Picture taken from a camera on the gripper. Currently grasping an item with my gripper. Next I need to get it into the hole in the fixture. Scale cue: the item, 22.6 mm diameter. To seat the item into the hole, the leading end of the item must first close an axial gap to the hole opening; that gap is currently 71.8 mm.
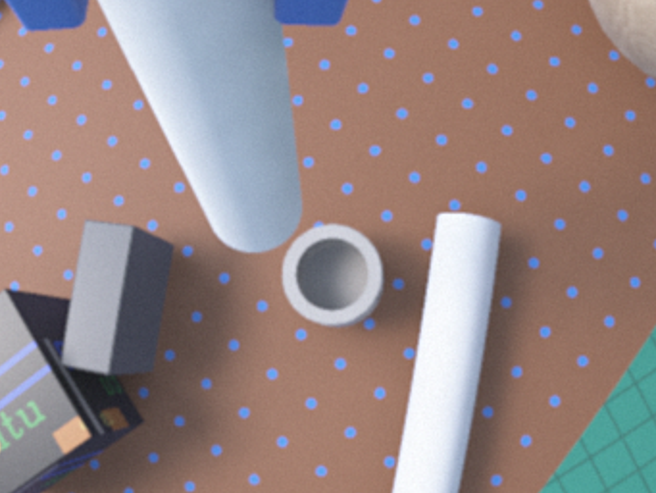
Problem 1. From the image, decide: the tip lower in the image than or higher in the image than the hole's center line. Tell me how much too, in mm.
8.6 mm higher
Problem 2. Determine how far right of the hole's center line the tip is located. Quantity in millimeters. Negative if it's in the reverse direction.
-12.2
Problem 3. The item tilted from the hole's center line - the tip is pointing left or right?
left
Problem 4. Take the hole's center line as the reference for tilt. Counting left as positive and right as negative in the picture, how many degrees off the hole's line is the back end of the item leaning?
-5°
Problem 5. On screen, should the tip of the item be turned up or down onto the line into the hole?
up
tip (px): [255, 207]
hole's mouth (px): [331, 274]
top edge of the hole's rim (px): [331, 237]
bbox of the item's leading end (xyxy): [208, 164, 301, 252]
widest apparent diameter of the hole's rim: 73 px
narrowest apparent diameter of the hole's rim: 72 px
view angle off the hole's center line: 8°
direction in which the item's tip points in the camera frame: [0.08, 0.16, 0.98]
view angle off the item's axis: 20°
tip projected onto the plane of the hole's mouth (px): [295, 249]
